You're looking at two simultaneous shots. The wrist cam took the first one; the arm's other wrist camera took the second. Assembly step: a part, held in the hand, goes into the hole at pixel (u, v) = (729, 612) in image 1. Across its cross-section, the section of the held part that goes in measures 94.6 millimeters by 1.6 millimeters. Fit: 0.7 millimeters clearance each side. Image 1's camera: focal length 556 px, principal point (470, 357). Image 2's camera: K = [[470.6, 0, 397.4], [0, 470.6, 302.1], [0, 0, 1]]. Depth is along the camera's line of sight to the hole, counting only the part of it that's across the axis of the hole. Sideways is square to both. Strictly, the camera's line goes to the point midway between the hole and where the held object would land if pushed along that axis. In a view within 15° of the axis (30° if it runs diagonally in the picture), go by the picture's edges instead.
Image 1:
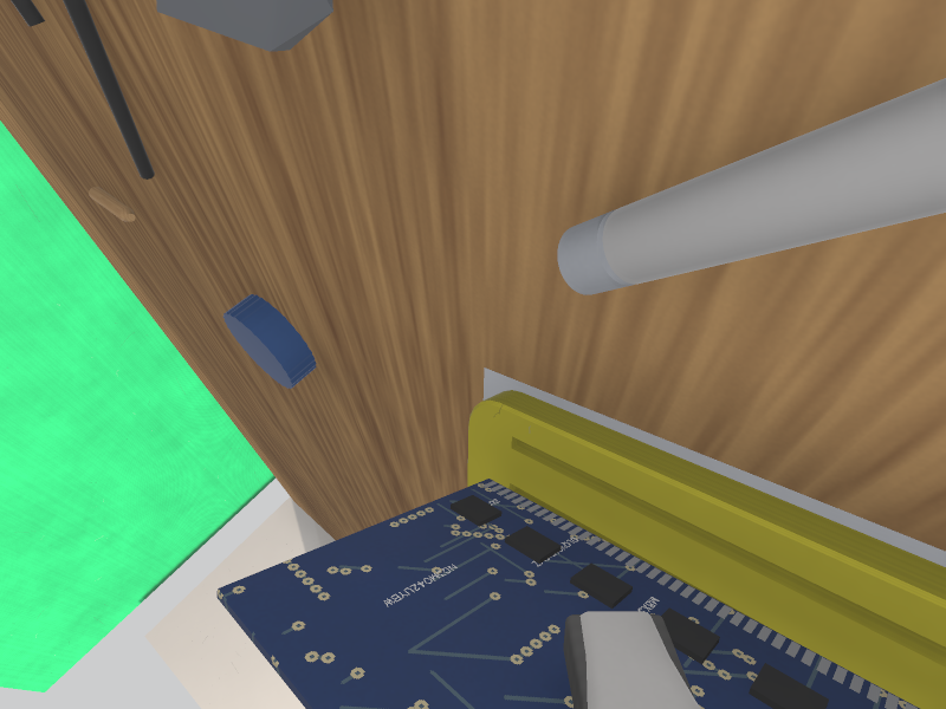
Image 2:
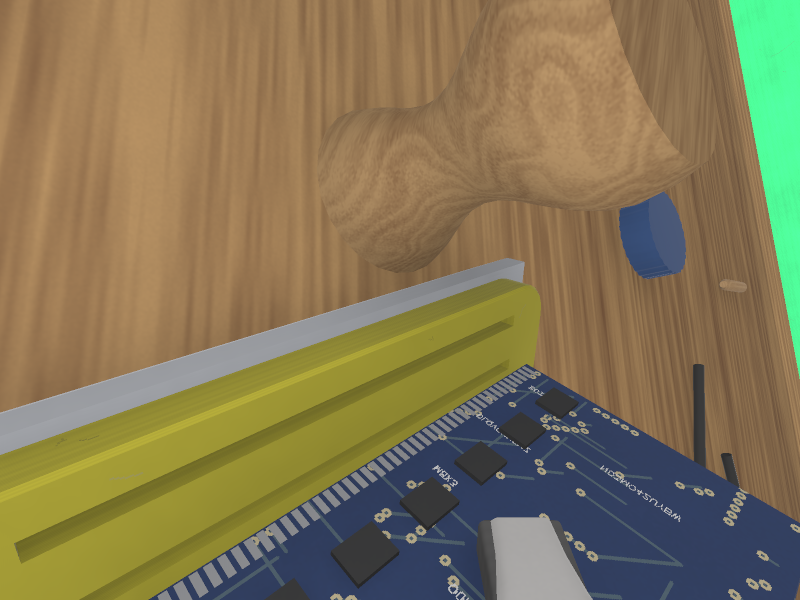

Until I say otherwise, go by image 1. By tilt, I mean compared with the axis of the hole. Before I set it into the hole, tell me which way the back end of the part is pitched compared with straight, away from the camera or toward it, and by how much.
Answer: Toward the camera by 9°

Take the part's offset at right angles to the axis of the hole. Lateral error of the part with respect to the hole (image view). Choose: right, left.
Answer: Left

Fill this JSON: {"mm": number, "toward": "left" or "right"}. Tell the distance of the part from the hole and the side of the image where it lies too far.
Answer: {"mm": 4.9, "toward": "left"}

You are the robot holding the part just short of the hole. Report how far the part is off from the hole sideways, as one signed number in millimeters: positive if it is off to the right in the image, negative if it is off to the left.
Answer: -4.9 mm

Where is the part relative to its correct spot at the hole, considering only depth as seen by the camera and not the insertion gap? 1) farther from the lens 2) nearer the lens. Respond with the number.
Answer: 2

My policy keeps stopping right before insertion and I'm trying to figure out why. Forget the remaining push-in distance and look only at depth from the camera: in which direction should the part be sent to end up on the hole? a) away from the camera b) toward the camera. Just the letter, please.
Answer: a

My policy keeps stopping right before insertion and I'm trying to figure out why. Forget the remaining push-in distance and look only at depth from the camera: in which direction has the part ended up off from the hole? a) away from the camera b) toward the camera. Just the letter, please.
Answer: b
